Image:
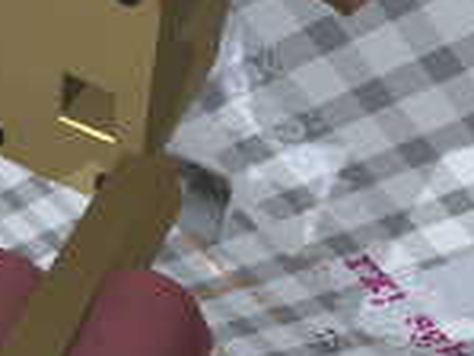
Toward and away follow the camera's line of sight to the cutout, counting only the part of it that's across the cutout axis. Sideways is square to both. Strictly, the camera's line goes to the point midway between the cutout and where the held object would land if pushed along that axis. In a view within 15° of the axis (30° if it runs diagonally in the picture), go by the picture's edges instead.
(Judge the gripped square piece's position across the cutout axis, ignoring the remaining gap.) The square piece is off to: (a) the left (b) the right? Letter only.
b
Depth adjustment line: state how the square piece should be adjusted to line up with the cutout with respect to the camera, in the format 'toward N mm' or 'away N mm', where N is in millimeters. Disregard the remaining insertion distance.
toward 4.0 mm
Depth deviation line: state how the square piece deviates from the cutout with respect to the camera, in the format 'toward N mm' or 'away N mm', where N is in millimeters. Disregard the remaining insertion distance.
away 4.0 mm
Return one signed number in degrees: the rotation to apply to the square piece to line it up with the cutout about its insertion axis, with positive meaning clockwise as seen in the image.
23
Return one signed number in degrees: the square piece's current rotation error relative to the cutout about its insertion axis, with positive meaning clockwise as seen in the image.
-23
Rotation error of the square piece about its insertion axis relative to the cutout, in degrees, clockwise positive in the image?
-23
